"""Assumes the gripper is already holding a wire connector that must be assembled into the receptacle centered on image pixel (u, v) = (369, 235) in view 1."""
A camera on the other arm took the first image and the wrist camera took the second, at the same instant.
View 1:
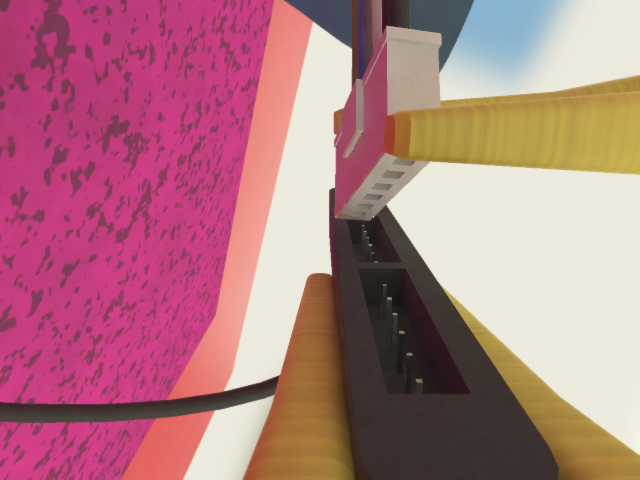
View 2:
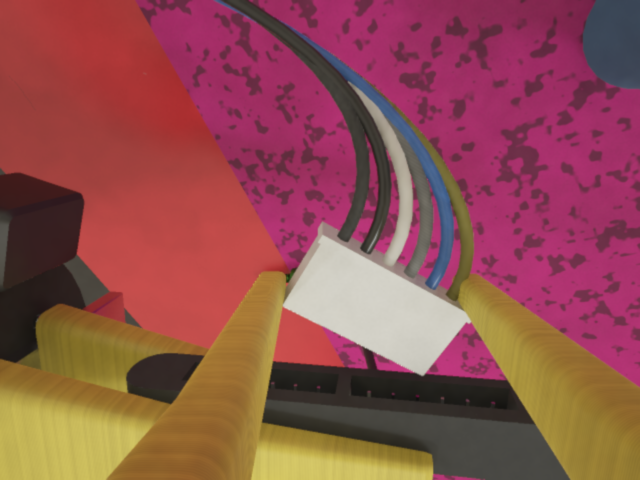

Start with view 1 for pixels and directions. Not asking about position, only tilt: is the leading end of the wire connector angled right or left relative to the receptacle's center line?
right
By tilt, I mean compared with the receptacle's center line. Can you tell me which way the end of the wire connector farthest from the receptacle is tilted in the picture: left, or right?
Left
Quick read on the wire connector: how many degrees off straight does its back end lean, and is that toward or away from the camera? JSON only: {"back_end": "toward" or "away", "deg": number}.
{"back_end": "away", "deg": 30}
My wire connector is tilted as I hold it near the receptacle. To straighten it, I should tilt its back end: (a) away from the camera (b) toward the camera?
b
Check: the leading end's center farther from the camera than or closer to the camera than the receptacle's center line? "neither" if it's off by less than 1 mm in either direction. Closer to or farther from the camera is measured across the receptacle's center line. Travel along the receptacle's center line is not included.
closer
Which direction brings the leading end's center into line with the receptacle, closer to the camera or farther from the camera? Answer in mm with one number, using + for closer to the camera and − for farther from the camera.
-19.5
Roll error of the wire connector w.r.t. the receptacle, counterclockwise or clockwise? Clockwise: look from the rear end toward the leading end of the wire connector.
counterclockwise
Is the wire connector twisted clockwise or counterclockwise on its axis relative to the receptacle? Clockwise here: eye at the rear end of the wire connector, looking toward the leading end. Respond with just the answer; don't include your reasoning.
counterclockwise
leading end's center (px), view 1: (377, 192)
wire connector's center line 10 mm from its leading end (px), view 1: (376, 143)
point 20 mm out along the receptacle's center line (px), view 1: (371, 150)
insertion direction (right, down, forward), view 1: [0.00, 0.96, 0.28]
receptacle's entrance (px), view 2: (430, 391)
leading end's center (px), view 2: (353, 332)
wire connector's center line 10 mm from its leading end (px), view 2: (375, 301)
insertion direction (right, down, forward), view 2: [-0.01, 0.96, 0.26]
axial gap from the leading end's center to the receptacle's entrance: 14.0 mm
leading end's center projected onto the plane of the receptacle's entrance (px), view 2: (351, 383)
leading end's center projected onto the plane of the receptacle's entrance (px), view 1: (374, 262)
